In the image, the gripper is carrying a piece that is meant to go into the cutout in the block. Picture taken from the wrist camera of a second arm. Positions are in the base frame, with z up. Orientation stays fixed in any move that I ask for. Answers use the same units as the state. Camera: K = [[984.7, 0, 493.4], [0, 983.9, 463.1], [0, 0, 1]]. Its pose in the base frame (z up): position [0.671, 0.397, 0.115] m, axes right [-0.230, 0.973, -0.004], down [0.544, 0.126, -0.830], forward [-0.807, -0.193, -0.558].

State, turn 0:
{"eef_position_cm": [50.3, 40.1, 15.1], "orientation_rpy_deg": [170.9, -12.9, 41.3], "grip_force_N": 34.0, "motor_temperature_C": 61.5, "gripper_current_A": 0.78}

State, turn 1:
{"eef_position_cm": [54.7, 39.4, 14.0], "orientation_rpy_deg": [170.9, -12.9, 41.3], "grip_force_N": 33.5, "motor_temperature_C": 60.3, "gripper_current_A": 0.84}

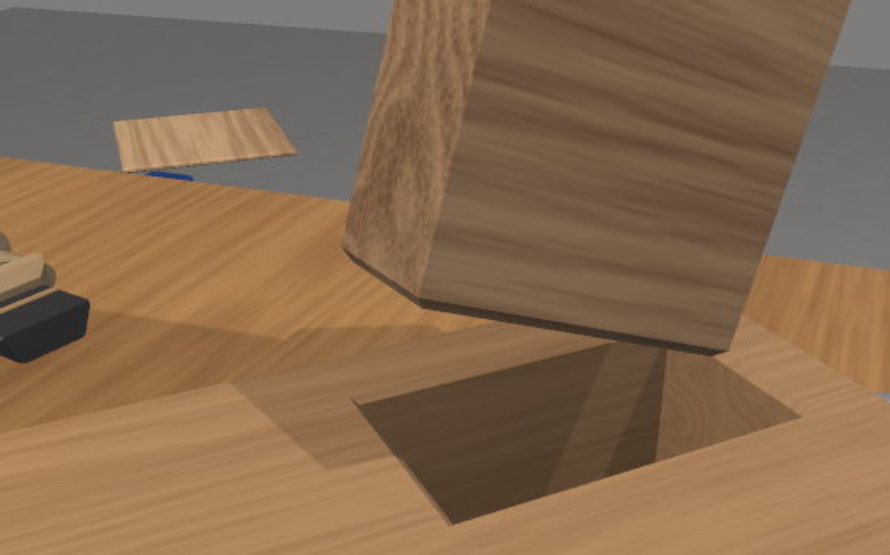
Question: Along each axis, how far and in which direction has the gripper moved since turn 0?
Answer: [4.4, -0.7, -1.1]

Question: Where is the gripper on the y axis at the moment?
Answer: 39.4 cm

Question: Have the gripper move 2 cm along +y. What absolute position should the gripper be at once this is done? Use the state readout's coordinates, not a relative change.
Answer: [54.7, 41.4, 14.0]
